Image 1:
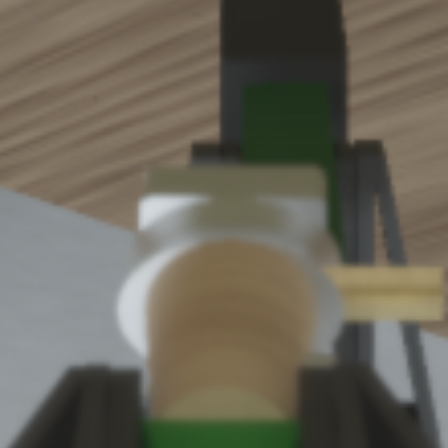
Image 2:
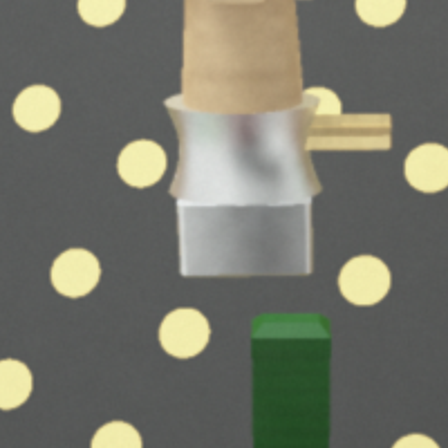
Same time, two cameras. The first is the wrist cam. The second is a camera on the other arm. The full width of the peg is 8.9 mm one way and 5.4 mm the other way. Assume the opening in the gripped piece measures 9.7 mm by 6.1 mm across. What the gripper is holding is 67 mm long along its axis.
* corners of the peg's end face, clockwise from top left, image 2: (263, 313), (318, 313), (319, 322), (263, 322)
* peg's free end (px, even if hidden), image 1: (294, 297)
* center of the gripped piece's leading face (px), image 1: (235, 230)
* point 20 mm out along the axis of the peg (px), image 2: (291, 145)
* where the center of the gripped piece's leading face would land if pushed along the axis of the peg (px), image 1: (235, 214)
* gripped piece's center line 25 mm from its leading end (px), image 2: (241, 42)
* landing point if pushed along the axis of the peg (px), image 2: (248, 292)
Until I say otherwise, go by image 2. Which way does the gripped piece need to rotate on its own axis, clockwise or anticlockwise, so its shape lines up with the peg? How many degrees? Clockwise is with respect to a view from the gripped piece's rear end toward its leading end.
0.0°
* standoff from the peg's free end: 4.1 mm
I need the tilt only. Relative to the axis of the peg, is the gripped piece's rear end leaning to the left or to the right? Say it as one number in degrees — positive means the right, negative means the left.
-0.8
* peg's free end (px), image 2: (291, 318)
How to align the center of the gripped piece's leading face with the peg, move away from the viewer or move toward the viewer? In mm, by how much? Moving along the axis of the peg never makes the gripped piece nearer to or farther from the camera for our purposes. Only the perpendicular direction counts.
toward, 7.6 mm
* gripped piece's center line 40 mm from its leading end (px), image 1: (225, 423)
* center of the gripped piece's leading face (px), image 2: (247, 259)
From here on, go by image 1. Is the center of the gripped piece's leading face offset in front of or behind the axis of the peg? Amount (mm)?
in front, 7.7 mm
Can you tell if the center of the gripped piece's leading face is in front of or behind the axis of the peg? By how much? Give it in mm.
in front, 7.7 mm
